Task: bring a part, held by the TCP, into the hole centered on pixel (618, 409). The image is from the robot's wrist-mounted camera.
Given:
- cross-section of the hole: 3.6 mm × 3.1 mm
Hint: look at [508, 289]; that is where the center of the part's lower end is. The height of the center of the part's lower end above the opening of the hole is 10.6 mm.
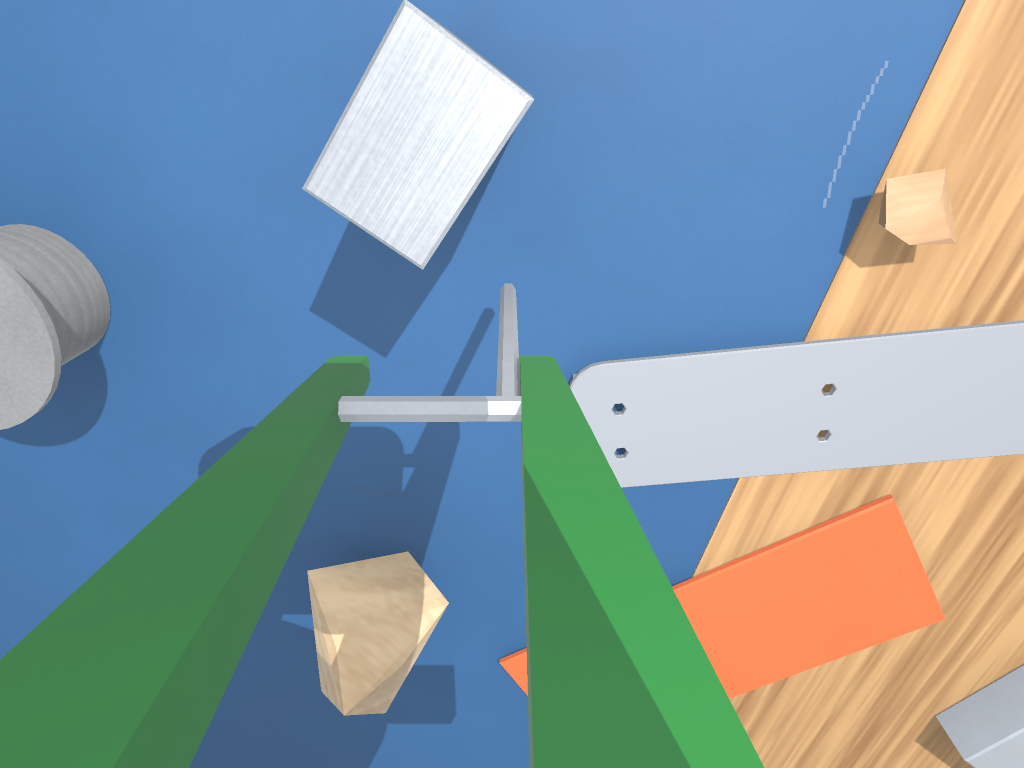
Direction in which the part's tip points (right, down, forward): [-0.01, -0.39, 0.92]
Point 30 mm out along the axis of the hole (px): [637, 476]
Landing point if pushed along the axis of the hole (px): [509, 276]
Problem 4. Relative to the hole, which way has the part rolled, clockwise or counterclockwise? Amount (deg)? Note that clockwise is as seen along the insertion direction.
7° clockwise
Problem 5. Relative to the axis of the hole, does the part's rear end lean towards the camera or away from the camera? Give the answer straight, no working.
Towards
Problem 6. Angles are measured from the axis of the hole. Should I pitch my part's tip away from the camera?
No.
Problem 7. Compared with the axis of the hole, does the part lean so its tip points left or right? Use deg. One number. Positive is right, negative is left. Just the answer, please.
-2
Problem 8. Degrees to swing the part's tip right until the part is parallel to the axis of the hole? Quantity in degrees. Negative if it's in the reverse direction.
2
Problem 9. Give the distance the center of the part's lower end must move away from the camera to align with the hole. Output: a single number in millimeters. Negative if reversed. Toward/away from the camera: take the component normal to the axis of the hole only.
38.3
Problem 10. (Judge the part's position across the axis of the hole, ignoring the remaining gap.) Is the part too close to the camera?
Yes.
